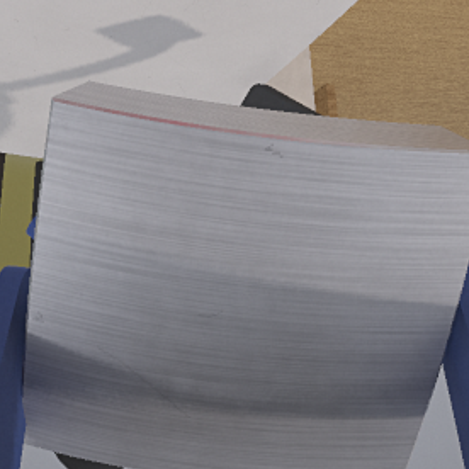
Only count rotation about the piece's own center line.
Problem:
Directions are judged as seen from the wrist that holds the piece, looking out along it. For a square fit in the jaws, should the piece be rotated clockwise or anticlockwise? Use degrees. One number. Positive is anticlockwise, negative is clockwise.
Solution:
10
